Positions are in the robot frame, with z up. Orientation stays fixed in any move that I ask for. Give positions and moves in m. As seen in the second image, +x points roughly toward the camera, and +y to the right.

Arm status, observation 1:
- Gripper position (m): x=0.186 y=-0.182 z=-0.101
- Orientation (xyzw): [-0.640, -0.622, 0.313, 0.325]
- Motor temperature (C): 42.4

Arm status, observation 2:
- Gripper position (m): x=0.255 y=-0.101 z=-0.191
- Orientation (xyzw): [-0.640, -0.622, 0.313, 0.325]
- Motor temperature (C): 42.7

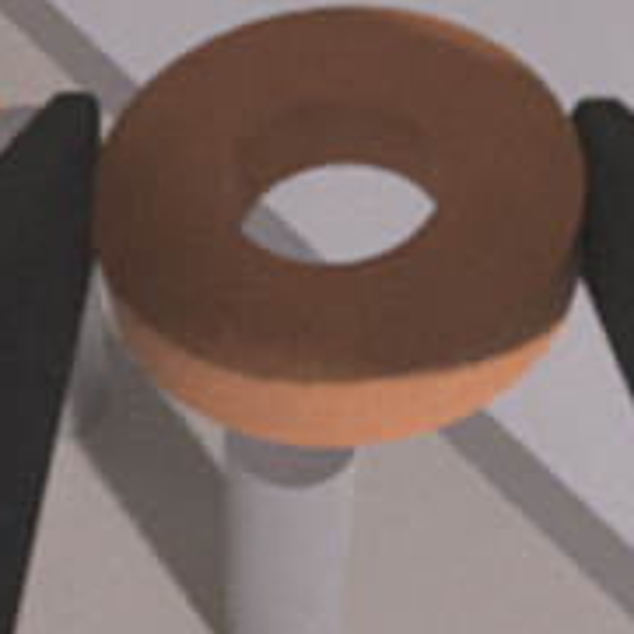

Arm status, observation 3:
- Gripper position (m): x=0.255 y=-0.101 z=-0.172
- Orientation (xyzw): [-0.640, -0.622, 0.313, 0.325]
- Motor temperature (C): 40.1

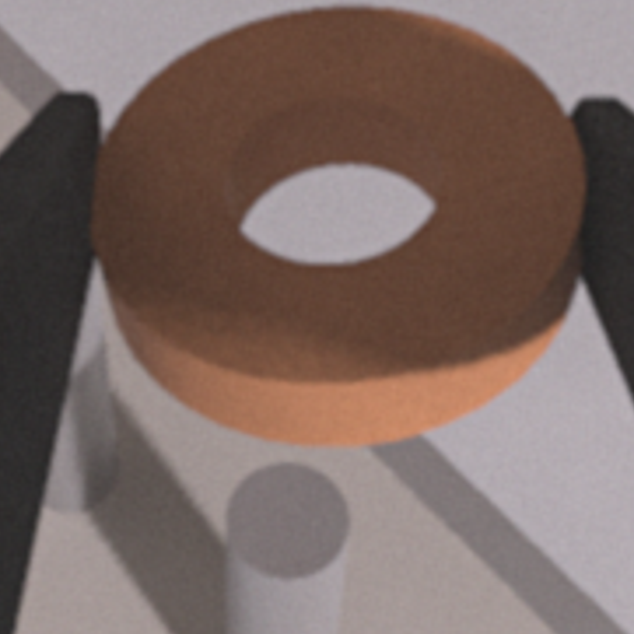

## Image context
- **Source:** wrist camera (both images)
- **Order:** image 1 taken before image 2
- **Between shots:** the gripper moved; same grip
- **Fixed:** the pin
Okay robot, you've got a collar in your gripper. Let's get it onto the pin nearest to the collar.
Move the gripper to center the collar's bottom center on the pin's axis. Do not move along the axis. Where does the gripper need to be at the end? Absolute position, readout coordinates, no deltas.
x=0.256 y=-0.104 z=-0.172
